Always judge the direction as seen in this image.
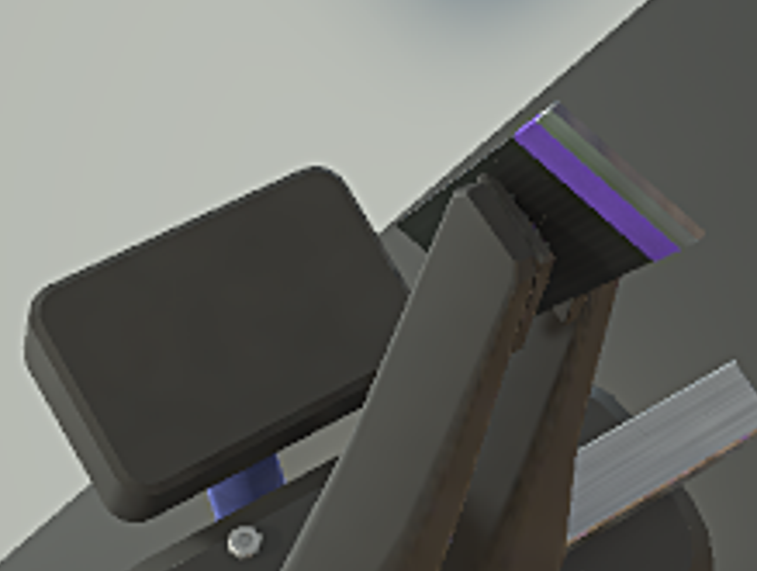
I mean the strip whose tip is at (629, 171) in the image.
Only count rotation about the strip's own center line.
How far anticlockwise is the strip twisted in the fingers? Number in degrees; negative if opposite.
23
